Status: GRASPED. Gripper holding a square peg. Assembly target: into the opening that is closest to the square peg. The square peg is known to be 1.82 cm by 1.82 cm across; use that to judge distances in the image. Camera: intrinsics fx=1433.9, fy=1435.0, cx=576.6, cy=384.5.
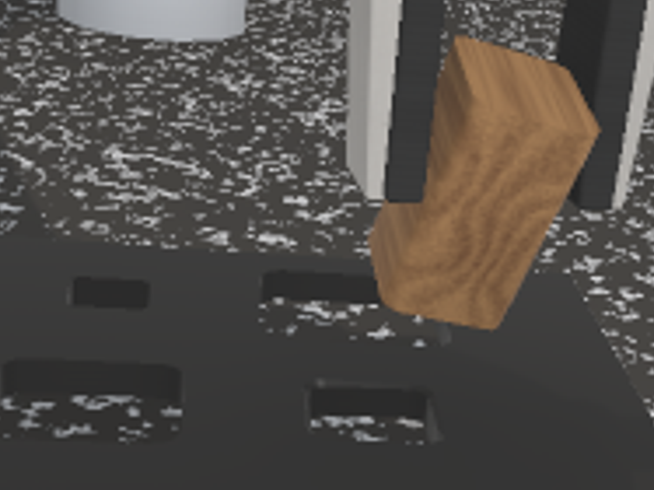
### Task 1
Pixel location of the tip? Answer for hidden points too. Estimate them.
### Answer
(433, 280)

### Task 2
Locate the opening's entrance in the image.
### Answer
(372, 410)

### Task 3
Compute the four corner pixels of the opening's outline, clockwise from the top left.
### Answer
(307, 381), (427, 386), (442, 441), (312, 436)

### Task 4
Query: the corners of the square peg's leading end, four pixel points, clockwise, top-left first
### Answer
(365, 230), (478, 255), (503, 332), (383, 309)

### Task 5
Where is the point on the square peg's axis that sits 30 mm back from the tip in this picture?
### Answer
(515, 107)

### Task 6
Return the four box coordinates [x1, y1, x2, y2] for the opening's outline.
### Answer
[307, 381, 442, 441]

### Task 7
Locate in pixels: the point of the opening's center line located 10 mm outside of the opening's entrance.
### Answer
(379, 349)

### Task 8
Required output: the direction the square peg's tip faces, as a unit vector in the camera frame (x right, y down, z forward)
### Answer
[-0.42, 0.73, 0.55]

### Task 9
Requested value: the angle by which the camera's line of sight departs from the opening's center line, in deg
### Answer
64°

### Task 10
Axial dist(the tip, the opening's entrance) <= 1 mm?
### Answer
no

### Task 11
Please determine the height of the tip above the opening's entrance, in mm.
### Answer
21.0 mm

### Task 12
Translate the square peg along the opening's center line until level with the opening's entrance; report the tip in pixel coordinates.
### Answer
(418, 411)

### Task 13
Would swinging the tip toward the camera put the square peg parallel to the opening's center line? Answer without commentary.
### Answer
yes

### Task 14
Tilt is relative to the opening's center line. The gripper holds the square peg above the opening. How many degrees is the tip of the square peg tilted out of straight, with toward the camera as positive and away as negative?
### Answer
-13°

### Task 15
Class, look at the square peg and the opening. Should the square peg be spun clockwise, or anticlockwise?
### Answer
clockwise

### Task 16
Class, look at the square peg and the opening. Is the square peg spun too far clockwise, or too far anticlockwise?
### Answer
anticlockwise

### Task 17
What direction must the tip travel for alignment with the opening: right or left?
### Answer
left

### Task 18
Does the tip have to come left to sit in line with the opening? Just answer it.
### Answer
yes

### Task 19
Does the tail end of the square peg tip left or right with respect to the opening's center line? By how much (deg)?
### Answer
right, 16°

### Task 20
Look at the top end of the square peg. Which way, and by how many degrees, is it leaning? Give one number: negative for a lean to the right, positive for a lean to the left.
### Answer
-16°

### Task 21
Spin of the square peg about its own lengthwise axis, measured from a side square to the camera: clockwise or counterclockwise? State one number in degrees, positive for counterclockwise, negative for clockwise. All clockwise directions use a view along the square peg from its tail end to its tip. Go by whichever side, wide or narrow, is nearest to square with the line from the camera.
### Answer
25

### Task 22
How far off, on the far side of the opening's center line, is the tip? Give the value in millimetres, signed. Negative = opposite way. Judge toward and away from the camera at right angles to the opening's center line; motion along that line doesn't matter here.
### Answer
1.3
